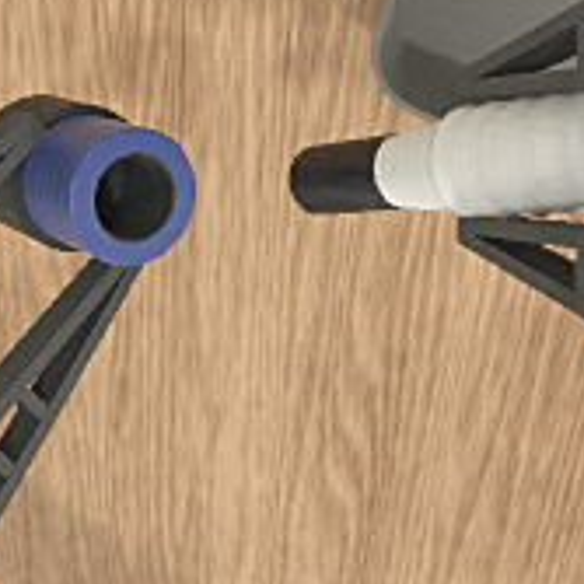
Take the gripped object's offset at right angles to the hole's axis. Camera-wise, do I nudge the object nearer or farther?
nearer
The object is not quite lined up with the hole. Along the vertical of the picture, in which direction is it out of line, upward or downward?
Upward
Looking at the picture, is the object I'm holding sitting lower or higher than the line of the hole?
higher
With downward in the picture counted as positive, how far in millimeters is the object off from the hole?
-9.5 mm
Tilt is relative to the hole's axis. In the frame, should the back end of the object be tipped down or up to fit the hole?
down
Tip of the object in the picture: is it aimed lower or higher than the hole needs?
lower
